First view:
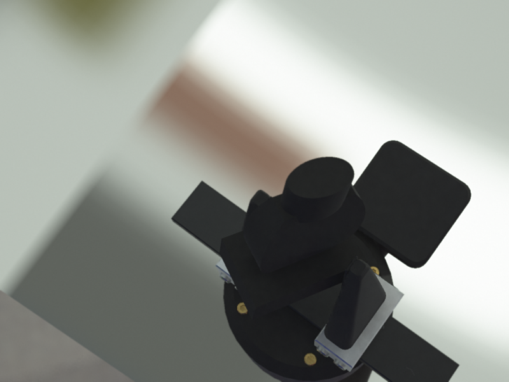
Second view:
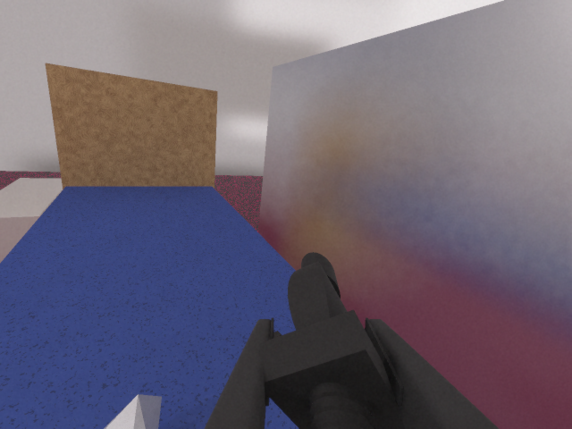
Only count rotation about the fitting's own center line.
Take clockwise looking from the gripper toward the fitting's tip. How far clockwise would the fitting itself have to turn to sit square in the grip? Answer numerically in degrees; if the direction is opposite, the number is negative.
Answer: 27
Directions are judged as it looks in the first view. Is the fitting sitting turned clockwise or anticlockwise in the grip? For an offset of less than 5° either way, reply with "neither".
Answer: Clockwise
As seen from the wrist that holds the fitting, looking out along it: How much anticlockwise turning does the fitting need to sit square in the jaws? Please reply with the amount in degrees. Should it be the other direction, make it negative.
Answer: -27
